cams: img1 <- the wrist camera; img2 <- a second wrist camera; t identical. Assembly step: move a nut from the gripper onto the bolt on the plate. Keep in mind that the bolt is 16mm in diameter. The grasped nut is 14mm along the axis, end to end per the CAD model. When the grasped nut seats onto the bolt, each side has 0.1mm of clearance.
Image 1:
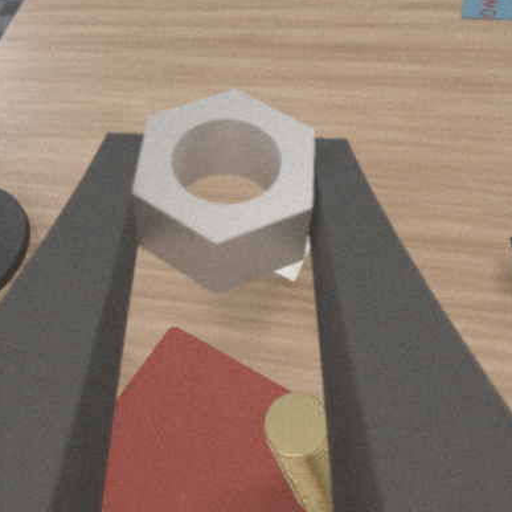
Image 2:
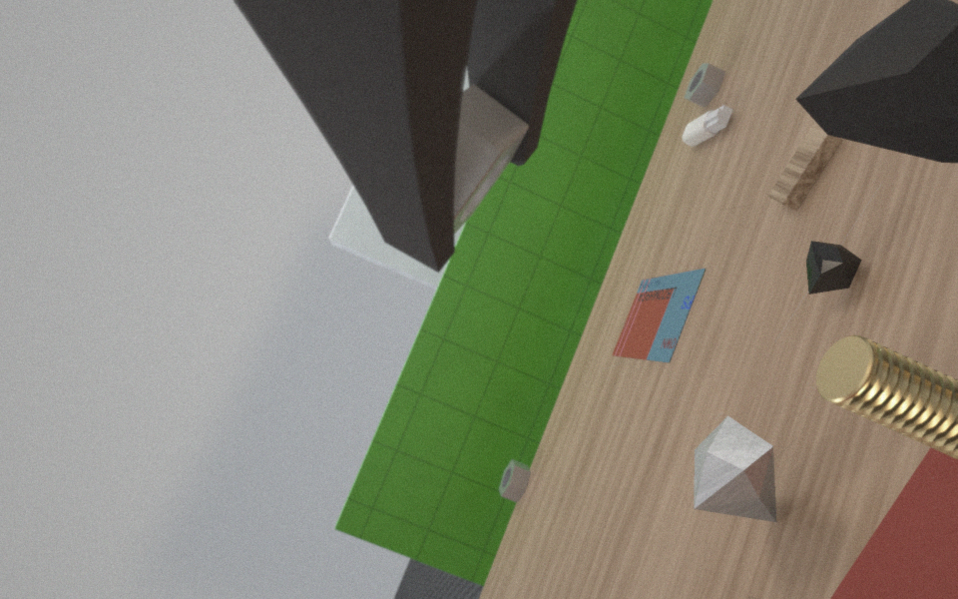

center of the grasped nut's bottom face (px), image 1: (225, 214)
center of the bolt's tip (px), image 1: (295, 422)
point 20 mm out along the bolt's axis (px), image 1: (279, 386)
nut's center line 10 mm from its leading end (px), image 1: (226, 175)
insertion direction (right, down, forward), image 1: [0.23, 0.66, 0.72]
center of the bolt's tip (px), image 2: (841, 367)
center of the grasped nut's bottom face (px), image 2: (484, 188)
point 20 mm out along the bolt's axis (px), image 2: (760, 330)
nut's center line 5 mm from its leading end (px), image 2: (464, 173)
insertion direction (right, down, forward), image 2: [0.91, 0.40, 0.11]
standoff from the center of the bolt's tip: 85 mm
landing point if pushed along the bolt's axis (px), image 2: (845, 352)
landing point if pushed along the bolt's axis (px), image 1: (310, 423)
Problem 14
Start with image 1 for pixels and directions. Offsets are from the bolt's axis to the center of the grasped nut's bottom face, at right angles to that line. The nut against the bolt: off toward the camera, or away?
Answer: toward the camera
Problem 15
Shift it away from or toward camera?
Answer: Away
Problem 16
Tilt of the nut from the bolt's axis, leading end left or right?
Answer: left
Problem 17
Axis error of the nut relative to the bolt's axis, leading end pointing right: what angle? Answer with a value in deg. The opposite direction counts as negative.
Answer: -14
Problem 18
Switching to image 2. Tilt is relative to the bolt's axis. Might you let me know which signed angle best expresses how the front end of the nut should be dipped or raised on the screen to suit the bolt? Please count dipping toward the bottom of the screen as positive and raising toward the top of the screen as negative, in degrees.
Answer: -12°
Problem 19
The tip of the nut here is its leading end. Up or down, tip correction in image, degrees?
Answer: Up 12°
